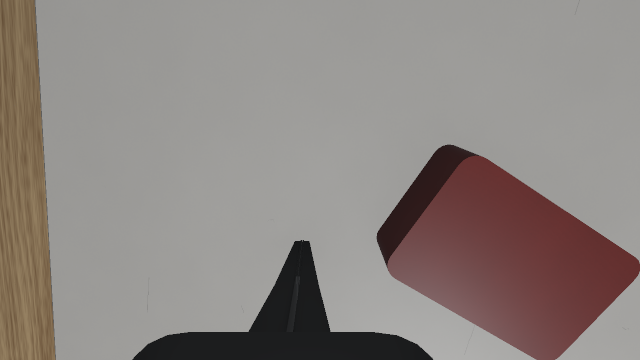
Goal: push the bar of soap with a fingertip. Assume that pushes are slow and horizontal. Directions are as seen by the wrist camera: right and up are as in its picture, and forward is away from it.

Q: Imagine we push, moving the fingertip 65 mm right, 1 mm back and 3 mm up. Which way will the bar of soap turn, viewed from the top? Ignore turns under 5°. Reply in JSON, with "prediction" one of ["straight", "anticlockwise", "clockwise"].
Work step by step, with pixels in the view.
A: The push goes from [302, 253] to [436, 247].
In the view, it goes mostly right.
The center of mass is at [497, 252]. Projected to the push's height, it's at [487, 243].
The push's line passes through the center of mass.
Pushing right, through the center of mass, slides it with almost no turn.
Answer: {"prediction": "straight"}

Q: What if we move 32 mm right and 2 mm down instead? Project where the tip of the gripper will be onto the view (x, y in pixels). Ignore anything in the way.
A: [368, 257]

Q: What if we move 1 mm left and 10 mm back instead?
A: [298, 258]
